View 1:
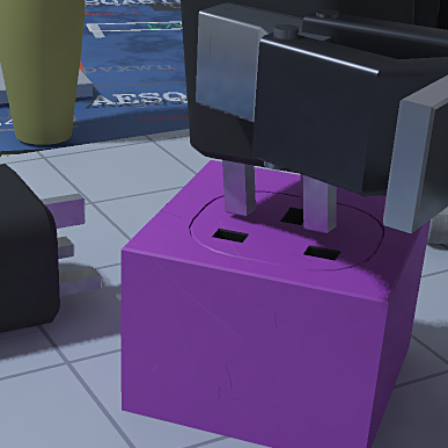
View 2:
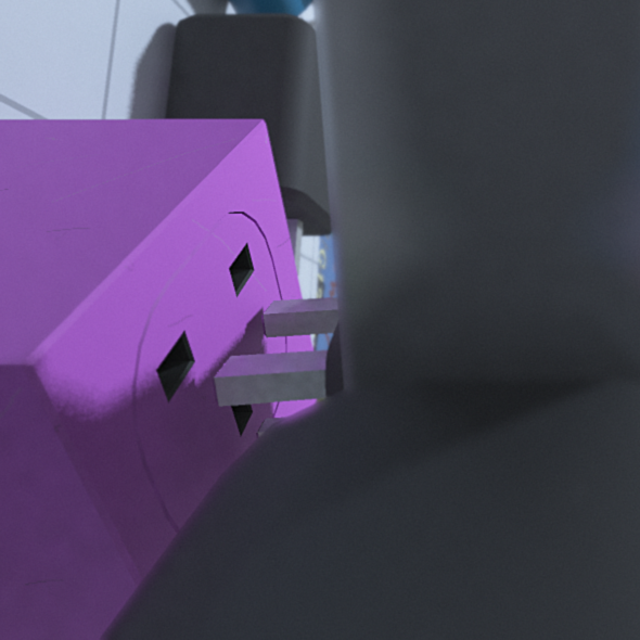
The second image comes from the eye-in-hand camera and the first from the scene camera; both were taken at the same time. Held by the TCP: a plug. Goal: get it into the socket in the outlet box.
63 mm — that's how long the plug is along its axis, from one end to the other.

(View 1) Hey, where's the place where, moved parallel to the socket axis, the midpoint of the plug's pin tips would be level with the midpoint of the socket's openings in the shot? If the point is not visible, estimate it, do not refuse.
(299, 217)
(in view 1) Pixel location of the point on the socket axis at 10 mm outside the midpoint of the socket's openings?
(290, 188)
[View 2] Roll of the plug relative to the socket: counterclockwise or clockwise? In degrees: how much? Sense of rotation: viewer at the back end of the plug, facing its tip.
15.7° clockwise
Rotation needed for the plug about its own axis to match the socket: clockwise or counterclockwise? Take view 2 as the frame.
Counterclockwise
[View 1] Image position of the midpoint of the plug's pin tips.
(300, 207)
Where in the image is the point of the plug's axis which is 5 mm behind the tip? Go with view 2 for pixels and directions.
(289, 402)
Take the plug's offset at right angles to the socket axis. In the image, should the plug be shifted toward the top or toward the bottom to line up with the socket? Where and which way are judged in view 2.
Toward the top
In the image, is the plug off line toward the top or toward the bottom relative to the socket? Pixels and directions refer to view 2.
Toward the bottom
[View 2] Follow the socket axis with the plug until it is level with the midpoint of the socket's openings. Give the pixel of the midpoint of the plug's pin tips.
(236, 404)
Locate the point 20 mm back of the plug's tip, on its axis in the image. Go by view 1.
(298, 126)
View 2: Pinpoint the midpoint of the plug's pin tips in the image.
(255, 404)
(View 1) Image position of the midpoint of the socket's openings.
(287, 228)
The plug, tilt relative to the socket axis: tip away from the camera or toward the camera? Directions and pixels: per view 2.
Toward
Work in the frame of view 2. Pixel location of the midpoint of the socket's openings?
(228, 364)
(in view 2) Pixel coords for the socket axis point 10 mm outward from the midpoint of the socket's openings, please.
(297, 364)
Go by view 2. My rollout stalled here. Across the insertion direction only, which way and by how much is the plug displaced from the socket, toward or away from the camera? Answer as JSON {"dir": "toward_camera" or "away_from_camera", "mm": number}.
{"dir": "away_from_camera", "mm": 4}
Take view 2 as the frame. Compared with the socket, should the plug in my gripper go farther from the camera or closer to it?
It should go closer to the camera.
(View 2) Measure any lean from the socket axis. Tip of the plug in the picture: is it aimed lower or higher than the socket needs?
lower
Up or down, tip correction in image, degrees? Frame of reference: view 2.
Up 4.1°
